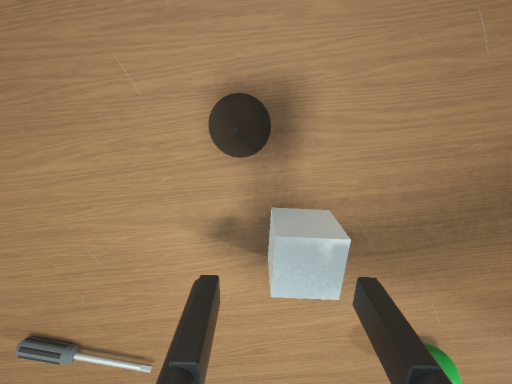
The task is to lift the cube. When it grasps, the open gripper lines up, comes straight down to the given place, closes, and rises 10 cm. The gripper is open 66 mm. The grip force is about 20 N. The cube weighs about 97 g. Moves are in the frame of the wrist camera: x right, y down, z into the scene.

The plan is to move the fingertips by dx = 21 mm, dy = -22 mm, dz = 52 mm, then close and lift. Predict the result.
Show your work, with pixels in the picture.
Open fingertips: [261, 228] and [354, 230]
Their height above the table: 28 mm
Way in: clear.
The fingers overlap it by 19 mm from their tips.
Width at the pads: 47 mm
Once gripped, the pads press on it head-on.
Weight: about 97 g
Center of mass: [302, 249], 21 mm horizontally from the middle of where it's gripped
The pads can hold that.
Answer: It's held firmly, and lifts cleanly.

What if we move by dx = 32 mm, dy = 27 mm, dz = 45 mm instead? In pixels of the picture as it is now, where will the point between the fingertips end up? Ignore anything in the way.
[326, 302]

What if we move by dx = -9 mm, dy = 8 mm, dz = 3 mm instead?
[269, 304]

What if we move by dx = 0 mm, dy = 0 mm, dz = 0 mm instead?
[287, 290]

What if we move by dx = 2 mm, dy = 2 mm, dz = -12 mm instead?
[295, 306]
